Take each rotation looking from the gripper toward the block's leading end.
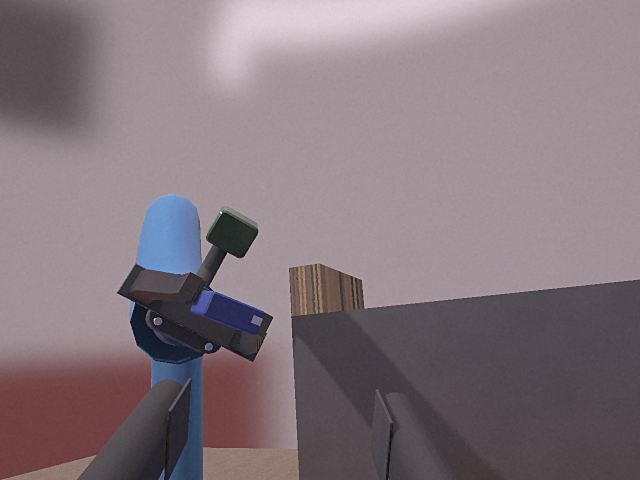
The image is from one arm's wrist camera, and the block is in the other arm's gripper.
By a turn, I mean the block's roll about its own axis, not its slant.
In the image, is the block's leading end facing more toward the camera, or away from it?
toward
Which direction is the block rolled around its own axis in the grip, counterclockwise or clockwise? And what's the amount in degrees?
7 deg clockwise
